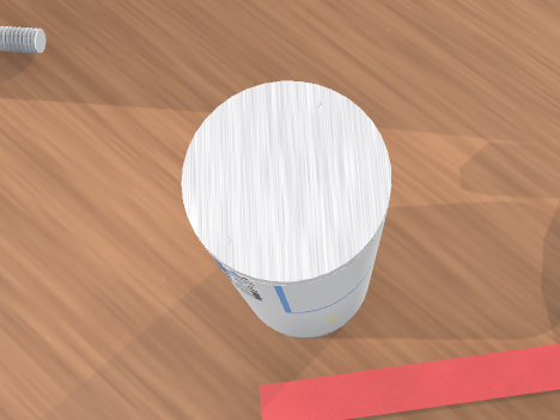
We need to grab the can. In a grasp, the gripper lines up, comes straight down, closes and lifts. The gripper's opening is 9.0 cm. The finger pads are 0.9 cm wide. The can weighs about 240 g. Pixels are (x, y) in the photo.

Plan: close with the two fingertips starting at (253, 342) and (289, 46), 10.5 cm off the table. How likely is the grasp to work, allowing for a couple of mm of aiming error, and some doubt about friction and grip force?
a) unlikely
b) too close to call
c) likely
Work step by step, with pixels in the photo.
Way in: clear.
The fingers overlap it by 2.9 cm from their tips.
Width at the pads: 5.3 cm
Once gripped, the pads press on it about 5° from head-on.
Weight: about 240 g
Center of mass: (298, 236), 0.7 cm horizontally from the middle of where it's gripped
The pads can hold that.
Answer: c
